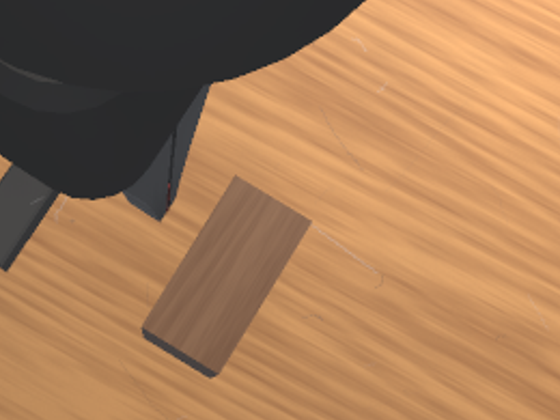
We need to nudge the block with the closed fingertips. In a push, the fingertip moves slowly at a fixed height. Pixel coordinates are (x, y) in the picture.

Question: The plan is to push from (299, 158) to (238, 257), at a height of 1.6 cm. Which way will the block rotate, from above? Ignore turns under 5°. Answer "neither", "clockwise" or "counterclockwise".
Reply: neither
